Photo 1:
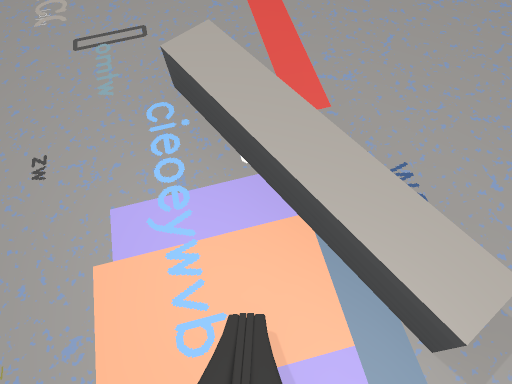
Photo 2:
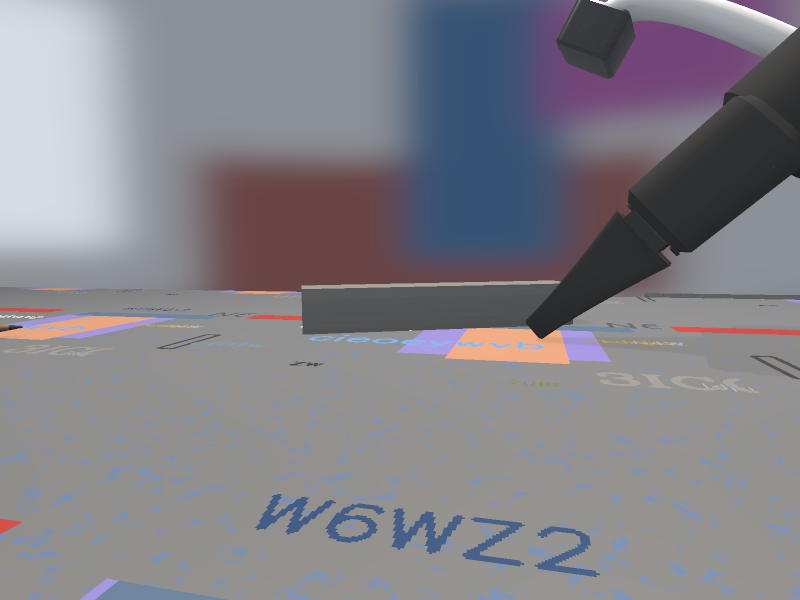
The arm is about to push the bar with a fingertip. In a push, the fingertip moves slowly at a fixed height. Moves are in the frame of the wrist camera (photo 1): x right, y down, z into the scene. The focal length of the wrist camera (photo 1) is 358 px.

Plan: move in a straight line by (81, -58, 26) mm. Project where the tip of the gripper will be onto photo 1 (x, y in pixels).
(440, 168)

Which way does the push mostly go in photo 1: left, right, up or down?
right

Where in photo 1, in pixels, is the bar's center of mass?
(301, 157)

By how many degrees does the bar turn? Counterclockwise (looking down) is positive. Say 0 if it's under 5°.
38
